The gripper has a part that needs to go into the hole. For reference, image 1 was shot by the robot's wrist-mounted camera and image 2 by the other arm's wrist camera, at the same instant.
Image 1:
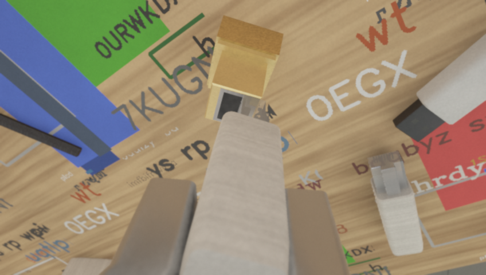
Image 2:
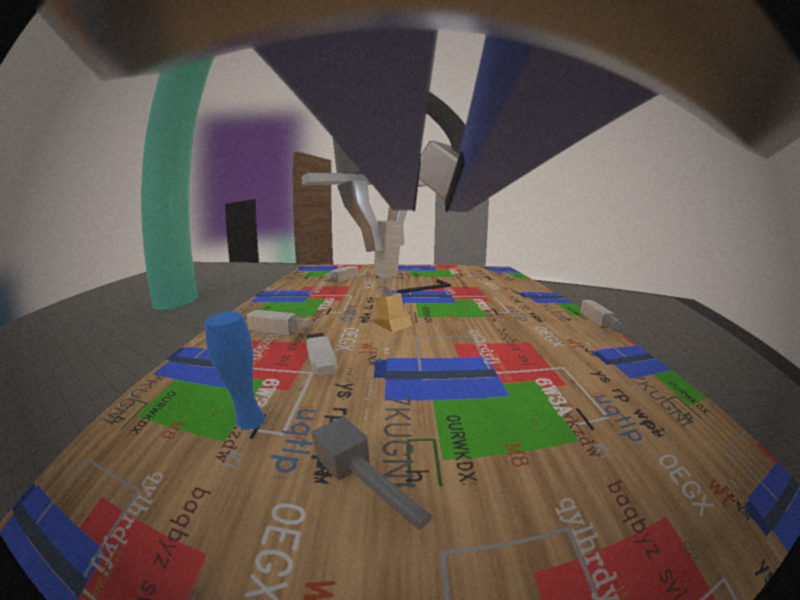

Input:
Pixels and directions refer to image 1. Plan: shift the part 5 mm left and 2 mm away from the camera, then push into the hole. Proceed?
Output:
Not yet. Tilt the part's back end 21.0° away from the camera, pivoting on its tip. Then make that move, and slide it straight in.
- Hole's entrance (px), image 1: (231, 108)
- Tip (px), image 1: (248, 114)
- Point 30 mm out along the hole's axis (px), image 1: (209, 195)
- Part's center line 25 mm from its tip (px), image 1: (243, 163)
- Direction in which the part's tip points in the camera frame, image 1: [0.06, -0.50, 0.86]
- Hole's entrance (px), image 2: (387, 294)
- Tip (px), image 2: (383, 292)
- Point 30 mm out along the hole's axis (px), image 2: (382, 257)
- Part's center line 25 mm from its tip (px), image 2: (386, 262)
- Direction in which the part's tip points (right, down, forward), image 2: [-0.09, 0.92, 0.39]
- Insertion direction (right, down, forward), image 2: [0.15, 0.98, 0.12]
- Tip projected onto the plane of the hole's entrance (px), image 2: (384, 296)
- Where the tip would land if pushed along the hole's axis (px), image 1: (249, 108)
